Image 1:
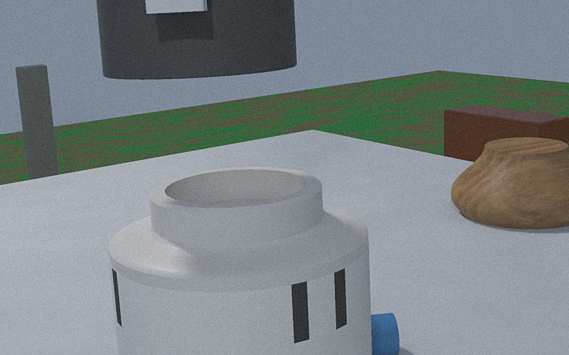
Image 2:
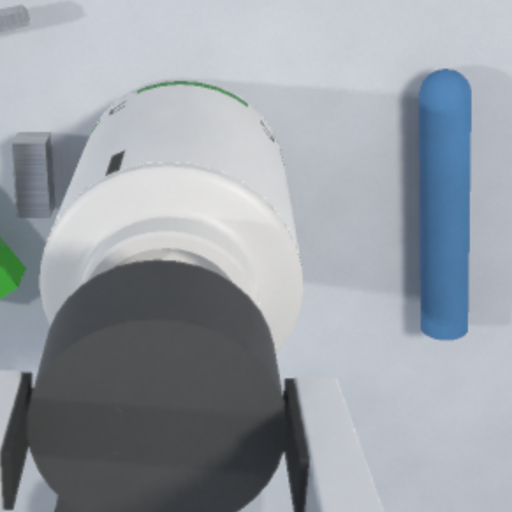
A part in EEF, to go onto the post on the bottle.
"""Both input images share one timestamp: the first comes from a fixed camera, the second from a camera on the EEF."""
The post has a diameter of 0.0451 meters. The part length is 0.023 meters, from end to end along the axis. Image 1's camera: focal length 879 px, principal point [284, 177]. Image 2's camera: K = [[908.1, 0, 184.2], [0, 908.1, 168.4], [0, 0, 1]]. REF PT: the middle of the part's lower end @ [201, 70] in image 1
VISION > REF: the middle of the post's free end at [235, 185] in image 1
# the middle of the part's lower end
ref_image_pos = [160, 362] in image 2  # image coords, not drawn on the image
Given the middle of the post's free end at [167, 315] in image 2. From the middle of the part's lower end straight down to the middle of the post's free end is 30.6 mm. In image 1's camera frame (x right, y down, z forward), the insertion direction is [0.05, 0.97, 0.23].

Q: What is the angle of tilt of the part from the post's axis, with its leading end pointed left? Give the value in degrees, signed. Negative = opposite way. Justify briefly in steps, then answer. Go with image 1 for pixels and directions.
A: Leading end at [201, 70]
10 mm back along its center line: [198, 30]
If it were straight, that would be at [198, 30]
The difference has a component of 0.1 px right
At about 4.0 px/mm, that's 0.1 / 4.0 = 0.0 mm
Its rear end leans asin(0.0 / 10) = 0° that way
So: 0
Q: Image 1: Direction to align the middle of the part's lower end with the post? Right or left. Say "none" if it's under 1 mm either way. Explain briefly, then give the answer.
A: Leading end at [201, 70], post at [235, 185]
Gap along the axis ≈ 30.6 mm
Pushed straight on, it lands at [209, 186]
Its miss has a component of 26.5 px left
Scale that way ≈ 3.84 px/mm
Offset = 26.5 / 3.84 = 6.9 mm
So: Right
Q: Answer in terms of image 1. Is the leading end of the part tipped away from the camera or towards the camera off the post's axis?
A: Towards
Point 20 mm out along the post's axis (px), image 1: [230, 110]
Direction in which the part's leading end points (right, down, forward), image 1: [0.05, 0.98, 0.20]
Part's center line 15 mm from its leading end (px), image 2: [158, 405]
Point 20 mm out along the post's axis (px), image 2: [162, 361]
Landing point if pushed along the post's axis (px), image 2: [167, 291]
